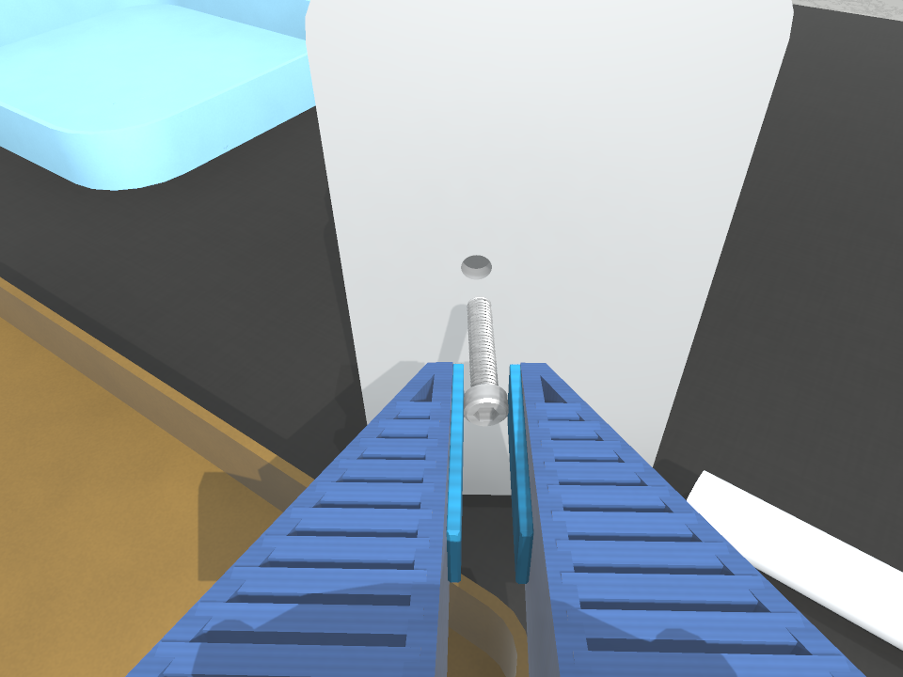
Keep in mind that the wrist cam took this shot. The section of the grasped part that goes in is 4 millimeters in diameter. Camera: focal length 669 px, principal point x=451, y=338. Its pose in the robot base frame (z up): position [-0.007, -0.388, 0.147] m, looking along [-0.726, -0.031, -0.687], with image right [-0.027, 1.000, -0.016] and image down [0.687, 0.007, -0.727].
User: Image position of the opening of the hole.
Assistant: x=476, y=267

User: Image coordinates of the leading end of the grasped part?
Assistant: x=479, y=304

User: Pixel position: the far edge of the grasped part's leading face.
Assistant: x=479, y=313

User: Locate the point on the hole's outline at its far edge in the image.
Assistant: x=476, y=279

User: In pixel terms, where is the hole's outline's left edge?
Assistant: x=461, y=267

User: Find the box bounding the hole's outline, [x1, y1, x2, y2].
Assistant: [461, 255, 491, 279]

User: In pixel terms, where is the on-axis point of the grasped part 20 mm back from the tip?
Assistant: x=485, y=404

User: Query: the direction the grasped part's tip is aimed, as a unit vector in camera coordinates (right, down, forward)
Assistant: [-0.02, -0.73, 0.69]

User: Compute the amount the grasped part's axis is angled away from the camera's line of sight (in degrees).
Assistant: 44°

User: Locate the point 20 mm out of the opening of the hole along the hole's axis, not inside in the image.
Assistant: x=476, y=348

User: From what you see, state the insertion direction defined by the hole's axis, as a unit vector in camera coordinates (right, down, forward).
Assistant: [0.03, -0.69, 0.73]

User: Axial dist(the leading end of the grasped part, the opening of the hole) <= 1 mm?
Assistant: No

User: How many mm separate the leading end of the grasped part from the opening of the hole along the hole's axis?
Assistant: 11.0 mm

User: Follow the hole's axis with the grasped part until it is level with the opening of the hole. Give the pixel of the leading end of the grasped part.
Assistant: x=479, y=263

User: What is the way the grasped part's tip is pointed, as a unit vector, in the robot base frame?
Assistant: [-1.00, -0.04, 0.06]

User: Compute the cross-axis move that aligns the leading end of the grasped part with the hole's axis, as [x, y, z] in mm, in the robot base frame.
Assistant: [0.0, -0.4, -0.9]

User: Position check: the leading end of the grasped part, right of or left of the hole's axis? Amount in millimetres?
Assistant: Right, 0.4 mm

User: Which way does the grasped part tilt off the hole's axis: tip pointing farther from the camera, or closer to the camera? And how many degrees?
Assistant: Closer, 3°

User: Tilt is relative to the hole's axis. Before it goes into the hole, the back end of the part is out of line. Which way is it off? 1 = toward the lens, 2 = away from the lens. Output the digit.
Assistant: 2

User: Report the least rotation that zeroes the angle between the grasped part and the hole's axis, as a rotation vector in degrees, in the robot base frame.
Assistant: [0, -3, -2]

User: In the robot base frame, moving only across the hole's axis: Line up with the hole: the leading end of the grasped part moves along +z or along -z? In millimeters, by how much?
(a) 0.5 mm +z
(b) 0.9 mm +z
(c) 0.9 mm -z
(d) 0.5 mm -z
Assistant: c

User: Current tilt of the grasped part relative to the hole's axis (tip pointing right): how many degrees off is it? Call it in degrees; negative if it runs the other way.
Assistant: -2

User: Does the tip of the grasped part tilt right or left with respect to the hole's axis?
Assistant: Left

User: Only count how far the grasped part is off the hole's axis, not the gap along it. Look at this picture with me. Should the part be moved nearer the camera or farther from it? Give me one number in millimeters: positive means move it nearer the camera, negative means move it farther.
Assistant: -0.9 mm

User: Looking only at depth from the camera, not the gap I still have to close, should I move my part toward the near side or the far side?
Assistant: Toward the far side.
